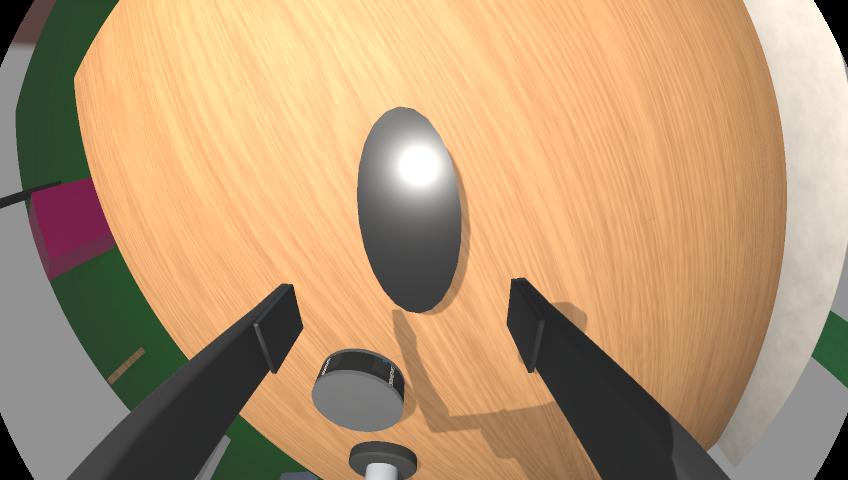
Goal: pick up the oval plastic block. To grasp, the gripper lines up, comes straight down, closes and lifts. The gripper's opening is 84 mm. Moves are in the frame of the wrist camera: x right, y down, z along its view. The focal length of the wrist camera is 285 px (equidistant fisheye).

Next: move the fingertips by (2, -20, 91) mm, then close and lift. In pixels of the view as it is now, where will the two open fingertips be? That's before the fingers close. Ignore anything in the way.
(354, 250) and (473, 246)

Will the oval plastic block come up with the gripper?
Yes.
